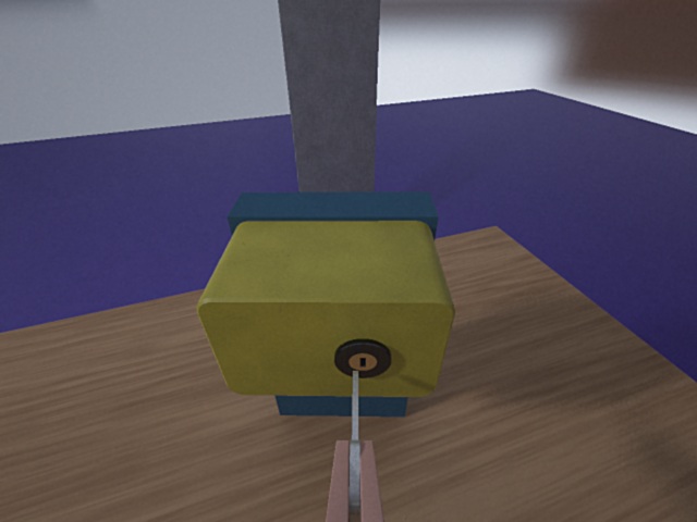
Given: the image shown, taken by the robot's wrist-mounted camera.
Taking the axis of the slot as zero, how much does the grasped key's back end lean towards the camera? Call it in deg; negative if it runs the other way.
0
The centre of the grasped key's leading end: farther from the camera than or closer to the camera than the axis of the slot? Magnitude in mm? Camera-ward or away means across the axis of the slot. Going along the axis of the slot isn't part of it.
0.1 mm closer
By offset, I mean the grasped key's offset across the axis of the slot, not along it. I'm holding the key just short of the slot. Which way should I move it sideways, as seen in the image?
Right.
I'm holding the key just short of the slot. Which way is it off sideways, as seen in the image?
Left.
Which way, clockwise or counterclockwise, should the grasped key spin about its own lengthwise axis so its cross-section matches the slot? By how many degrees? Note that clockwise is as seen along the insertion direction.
Hard to tell from this view: somewhere between 11° clockwise and 19° counterclockwise. A closer look or another angle would help.
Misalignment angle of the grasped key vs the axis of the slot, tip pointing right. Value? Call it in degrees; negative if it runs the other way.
0
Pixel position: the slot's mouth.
(362, 362)
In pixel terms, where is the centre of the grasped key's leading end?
(355, 372)
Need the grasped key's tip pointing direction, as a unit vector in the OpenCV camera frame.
[0.02, -0.61, 0.79]
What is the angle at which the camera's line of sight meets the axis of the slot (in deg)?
54
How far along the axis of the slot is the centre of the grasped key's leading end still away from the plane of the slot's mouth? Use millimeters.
5.2 mm
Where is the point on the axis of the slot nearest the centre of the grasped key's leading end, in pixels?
(362, 372)
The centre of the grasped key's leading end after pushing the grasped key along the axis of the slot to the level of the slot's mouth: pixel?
(355, 361)
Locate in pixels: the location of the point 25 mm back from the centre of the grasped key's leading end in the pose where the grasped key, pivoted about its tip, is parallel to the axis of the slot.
(355, 430)
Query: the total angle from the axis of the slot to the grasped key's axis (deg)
0
